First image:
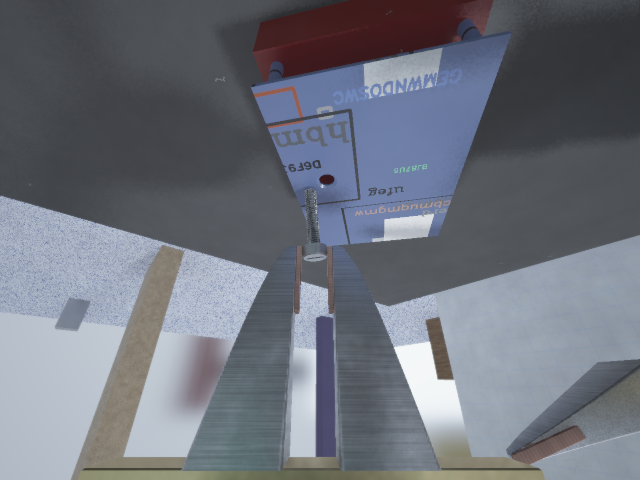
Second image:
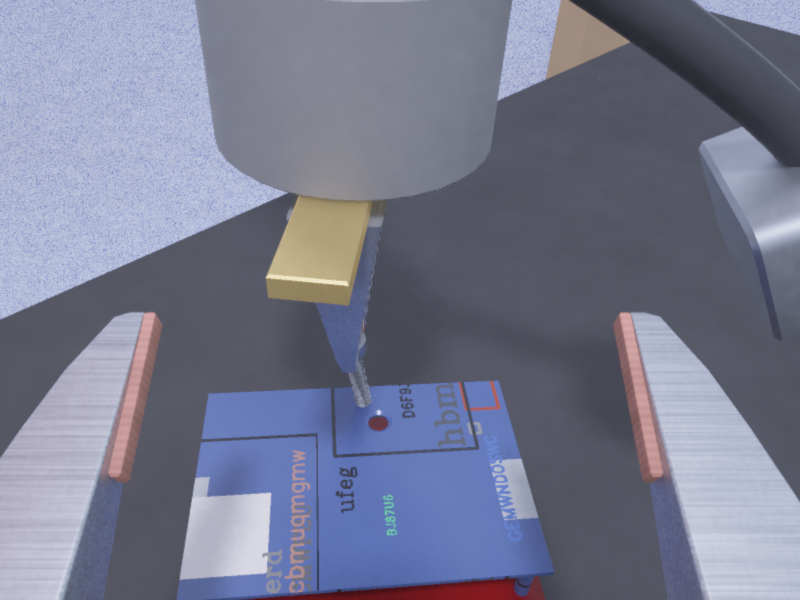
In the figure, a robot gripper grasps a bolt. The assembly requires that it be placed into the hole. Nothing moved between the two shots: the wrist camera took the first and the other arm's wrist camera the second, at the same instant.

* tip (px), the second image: (363, 401)
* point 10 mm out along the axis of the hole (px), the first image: (327, 197)
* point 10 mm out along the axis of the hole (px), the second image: (379, 403)
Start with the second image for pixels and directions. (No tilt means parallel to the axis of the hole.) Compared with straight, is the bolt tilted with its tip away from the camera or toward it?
It's tilted with its tip away from the camera.
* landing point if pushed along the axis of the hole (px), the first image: (310, 190)
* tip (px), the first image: (310, 191)
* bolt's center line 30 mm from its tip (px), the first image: (314, 247)
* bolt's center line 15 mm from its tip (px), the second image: (357, 376)
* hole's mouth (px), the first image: (326, 181)
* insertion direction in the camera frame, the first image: [0.00, -0.86, 0.51]
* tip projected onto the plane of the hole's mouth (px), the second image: (363, 402)
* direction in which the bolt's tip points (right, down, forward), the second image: [0.11, 0.72, 0.68]
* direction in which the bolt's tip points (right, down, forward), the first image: [-0.08, -0.92, 0.38]
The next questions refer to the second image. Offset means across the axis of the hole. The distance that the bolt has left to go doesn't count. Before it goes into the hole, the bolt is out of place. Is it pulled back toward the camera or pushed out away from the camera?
Pushed out
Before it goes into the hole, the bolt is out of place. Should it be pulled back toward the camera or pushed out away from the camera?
Pulled back
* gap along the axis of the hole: 1 mm
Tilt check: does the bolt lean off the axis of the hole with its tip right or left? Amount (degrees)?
right, 9°
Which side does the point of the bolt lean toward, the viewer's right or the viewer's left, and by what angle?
The viewer's right, 9°
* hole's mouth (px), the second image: (378, 421)
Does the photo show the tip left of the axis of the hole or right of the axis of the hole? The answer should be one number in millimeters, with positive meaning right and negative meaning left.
-6
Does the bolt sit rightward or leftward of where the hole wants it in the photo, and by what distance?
Leftward, 6 mm
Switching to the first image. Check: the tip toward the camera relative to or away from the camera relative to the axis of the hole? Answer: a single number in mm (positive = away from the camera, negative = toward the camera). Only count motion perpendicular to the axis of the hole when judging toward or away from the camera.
7
